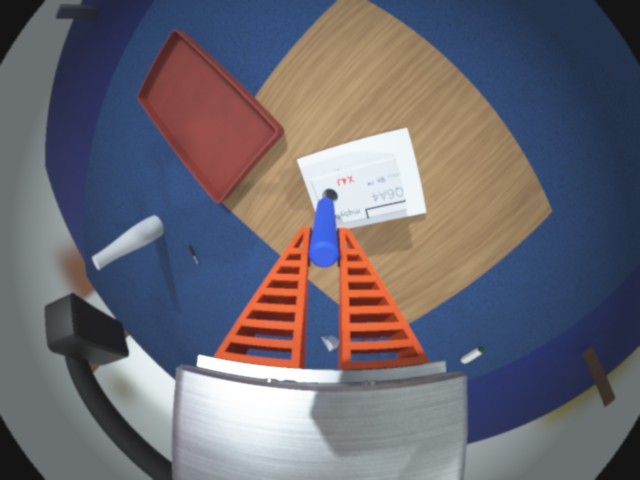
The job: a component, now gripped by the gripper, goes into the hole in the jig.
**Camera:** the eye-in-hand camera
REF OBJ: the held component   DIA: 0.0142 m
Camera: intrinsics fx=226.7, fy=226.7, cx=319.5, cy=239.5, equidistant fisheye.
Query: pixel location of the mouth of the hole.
[329, 196]

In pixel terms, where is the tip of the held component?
[325, 205]

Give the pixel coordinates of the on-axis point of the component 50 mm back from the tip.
[324, 228]

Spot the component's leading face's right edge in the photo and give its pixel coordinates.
[332, 205]

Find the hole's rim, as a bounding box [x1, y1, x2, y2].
[321, 188, 338, 204]

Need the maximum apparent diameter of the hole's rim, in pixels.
17 px

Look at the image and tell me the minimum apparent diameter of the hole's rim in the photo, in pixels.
16 px

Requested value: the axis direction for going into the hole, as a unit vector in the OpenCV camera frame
[0.25, -0.43, 0.87]

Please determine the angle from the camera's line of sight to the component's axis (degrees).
16.3°

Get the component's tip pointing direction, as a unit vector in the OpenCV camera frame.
[0.03, -0.42, 0.91]

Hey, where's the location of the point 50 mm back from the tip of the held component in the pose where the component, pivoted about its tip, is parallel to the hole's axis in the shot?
[306, 229]

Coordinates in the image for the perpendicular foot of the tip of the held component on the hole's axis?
[325, 201]

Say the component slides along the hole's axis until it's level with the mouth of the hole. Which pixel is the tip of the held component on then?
[329, 200]

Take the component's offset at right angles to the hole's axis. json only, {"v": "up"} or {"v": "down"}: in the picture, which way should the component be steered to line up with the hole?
{"v": "up"}

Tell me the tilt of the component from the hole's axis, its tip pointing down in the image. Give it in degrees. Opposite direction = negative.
1.4

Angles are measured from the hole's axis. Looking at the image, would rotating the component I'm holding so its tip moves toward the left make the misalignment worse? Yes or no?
Yes

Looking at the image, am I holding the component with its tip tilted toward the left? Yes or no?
Yes
